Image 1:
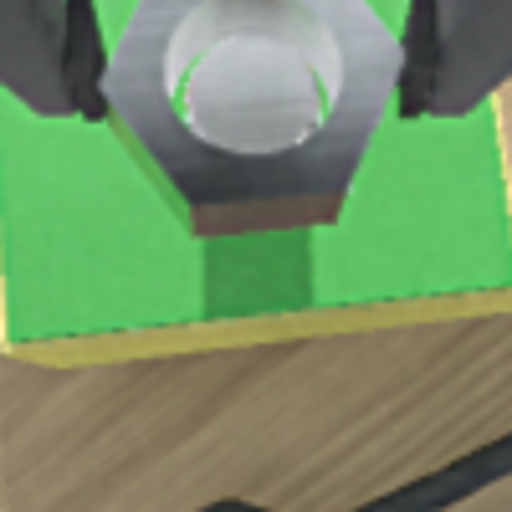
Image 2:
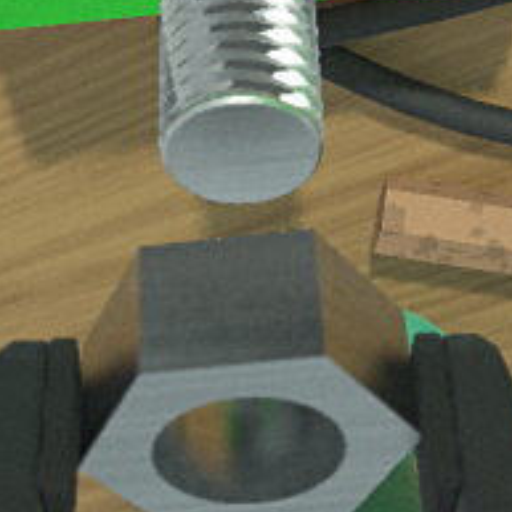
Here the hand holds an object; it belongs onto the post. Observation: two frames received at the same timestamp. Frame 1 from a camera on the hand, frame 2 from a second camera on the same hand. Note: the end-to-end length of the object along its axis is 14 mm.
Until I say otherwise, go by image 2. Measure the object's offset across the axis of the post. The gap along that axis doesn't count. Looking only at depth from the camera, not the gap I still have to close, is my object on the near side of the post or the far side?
It's on the far side.
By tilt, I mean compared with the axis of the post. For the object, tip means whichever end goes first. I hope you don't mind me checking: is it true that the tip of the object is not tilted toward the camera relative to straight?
Yes
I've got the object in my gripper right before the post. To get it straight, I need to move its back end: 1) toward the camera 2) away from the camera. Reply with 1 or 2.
2
